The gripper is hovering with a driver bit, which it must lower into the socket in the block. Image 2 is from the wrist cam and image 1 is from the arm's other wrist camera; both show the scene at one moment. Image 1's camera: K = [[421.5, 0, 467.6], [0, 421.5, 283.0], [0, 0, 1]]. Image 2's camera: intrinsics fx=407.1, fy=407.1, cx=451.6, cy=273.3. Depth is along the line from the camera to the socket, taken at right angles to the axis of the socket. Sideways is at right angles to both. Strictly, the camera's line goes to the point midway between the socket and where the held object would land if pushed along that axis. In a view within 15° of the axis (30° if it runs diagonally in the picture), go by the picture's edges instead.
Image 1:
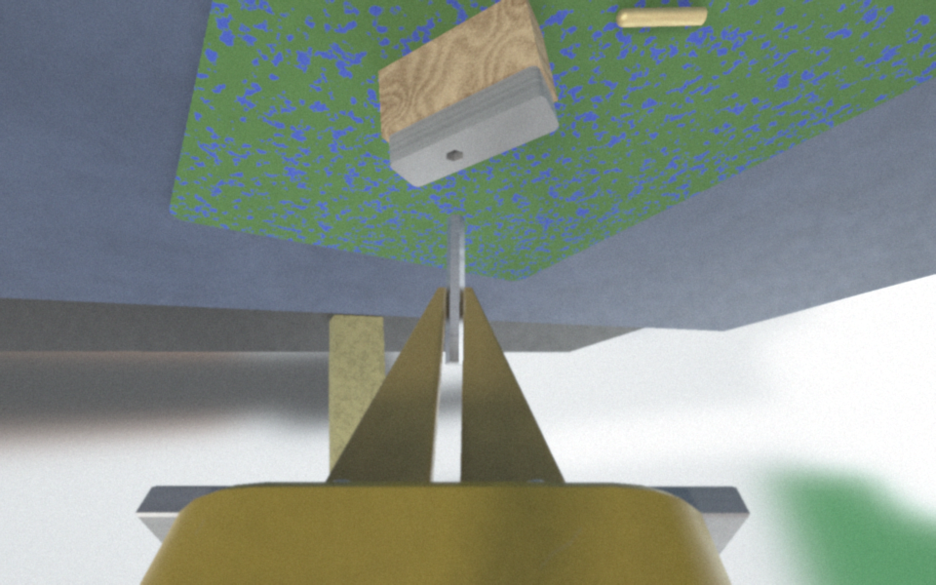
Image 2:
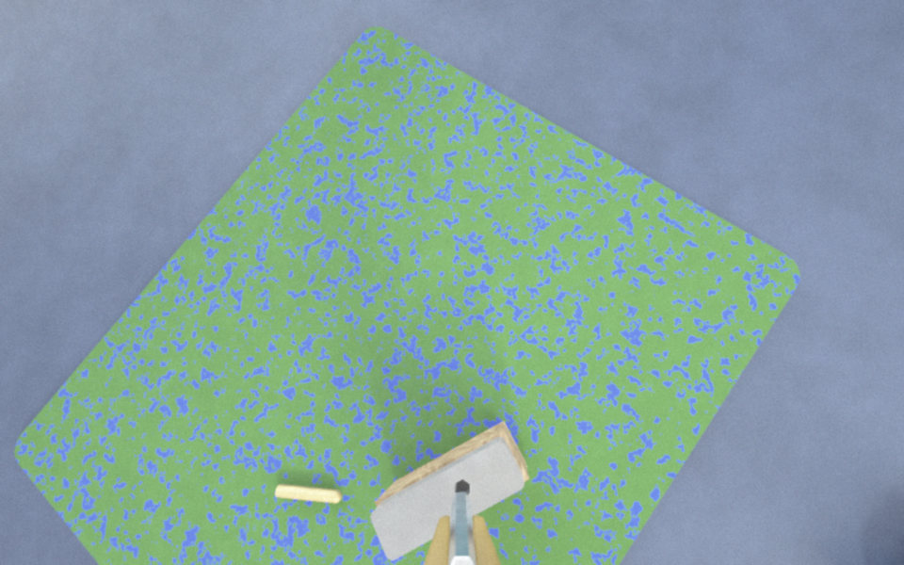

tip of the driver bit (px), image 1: (455, 217)
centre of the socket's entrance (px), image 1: (454, 156)
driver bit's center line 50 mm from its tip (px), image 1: (454, 348)
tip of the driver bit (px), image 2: (461, 500)
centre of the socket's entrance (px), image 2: (462, 488)
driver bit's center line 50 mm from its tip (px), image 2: (462, 561)
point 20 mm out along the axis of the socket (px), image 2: (456, 504)
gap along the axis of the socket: 25.6 mm
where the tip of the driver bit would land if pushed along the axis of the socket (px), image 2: (467, 481)
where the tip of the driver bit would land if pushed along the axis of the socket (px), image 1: (449, 161)

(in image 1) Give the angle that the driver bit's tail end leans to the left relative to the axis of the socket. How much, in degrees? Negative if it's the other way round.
+6.4

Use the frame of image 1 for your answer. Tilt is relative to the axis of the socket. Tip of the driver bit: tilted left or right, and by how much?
Right by 6.4°

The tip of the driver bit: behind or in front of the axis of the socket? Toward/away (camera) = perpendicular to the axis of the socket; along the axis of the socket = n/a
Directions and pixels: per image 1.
behind

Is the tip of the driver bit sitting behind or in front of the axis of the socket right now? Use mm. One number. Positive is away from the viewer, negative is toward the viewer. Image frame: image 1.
+2.8

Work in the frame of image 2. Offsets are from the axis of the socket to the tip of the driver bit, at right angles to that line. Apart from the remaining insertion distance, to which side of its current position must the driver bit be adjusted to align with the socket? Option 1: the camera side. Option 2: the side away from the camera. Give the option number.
2
